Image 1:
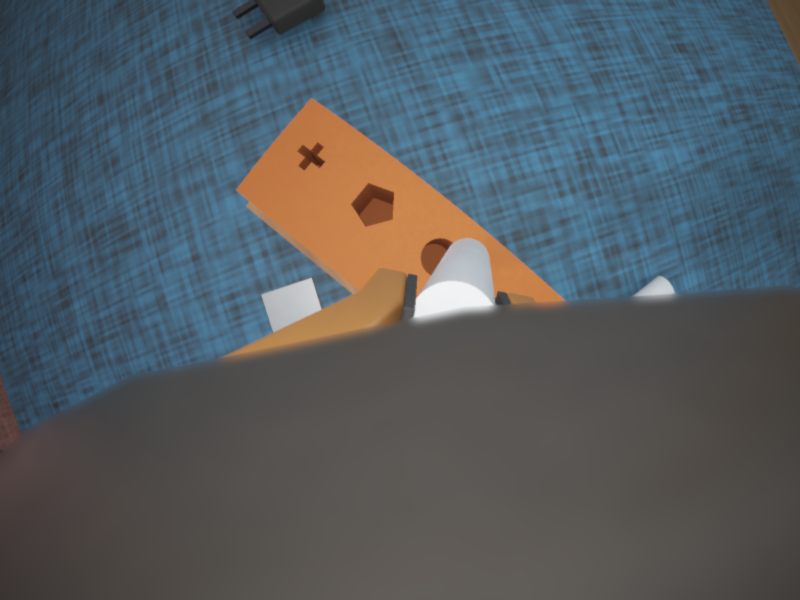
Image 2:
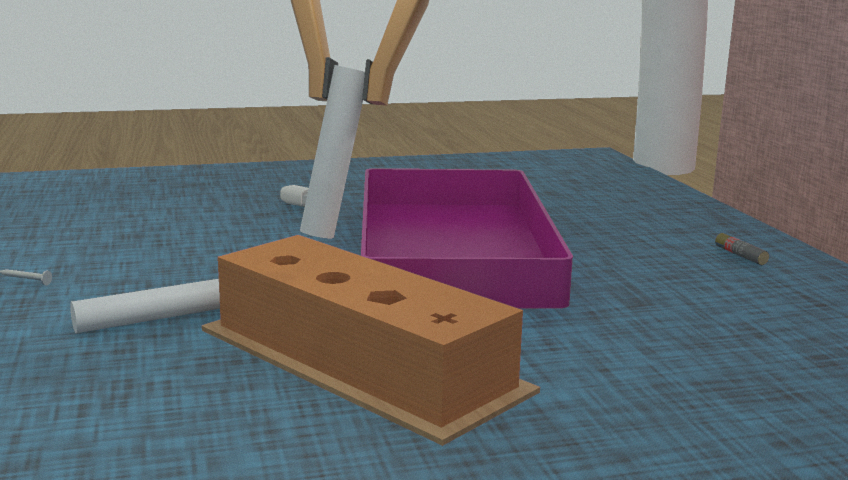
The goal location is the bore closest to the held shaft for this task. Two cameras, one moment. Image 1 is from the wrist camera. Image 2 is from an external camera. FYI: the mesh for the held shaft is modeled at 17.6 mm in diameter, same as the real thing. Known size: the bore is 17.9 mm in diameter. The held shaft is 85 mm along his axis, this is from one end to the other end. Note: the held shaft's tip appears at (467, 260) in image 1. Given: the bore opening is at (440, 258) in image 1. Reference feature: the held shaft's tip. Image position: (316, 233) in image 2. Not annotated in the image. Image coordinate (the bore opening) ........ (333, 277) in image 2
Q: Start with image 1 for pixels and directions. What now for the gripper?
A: Tilt the held shaft's rear end 11° right and 10° toward the top of the picture, pivoting on its leading end. Shift the held shaft 8.5 mm left and 1.6 mm toward the top of the picture. Then guide it straight in.
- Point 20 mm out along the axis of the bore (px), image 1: (445, 256)
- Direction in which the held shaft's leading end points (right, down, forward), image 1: [0.19, -0.24, 0.95]
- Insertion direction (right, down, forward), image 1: [0.00, -0.07, 1.00]
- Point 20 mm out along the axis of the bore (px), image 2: (332, 240)
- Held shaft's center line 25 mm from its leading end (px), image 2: (326, 186)
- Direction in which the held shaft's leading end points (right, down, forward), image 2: [-0.22, 0.97, 0.14]
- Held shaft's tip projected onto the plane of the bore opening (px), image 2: (317, 276)
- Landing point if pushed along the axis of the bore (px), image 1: (459, 261)
